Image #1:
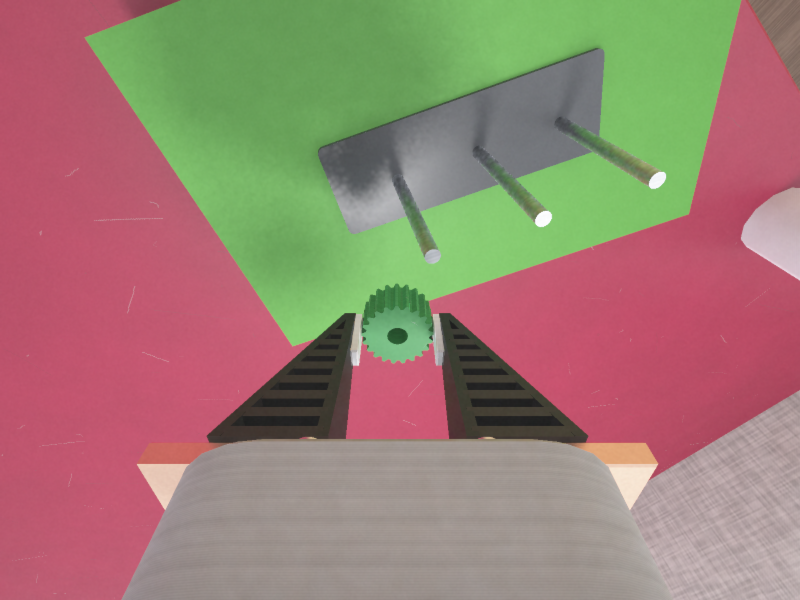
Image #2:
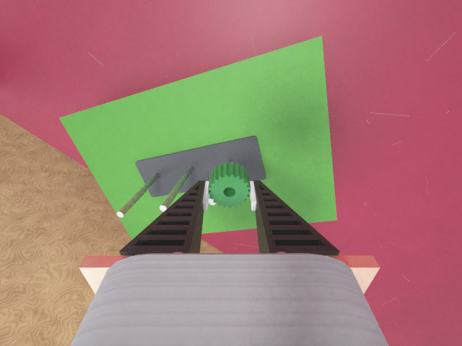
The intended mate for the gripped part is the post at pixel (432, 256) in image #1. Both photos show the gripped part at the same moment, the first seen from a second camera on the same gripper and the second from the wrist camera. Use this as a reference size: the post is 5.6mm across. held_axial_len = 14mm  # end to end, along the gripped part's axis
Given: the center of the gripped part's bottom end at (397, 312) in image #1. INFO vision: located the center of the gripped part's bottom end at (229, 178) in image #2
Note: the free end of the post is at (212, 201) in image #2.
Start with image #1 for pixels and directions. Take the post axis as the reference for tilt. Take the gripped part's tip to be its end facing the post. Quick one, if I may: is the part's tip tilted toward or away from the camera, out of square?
Away
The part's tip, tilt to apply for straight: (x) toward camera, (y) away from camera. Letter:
x
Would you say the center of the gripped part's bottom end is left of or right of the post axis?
Left
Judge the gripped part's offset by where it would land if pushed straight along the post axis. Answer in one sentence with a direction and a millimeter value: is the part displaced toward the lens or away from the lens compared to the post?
It is displaced 16 mm away from the lens.
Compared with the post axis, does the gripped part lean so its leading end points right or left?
Right
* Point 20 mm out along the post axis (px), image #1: (448, 291)
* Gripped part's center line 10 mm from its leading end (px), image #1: (397, 328)
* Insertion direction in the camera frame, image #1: [-0.17, -0.64, 0.75]
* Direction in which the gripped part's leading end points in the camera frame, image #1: [0.00, -0.58, 0.82]
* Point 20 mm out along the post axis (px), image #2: (204, 219)
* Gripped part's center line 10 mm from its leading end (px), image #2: (229, 188)
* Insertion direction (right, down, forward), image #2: [0.17, -0.49, 0.85]
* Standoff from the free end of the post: 3 mm
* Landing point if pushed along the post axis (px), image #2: (230, 176)
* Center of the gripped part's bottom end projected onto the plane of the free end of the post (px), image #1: (396, 308)
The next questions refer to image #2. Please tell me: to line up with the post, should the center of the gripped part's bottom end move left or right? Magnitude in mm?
5 mm left
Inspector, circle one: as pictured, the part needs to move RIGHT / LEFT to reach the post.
Left
